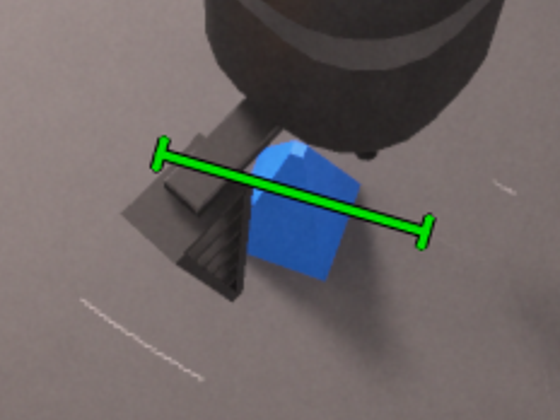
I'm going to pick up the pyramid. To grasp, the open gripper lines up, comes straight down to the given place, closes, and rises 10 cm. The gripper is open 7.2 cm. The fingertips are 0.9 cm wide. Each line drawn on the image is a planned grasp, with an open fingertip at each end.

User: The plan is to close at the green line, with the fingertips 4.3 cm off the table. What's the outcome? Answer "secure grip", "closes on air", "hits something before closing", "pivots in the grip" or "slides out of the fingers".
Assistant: secure grip
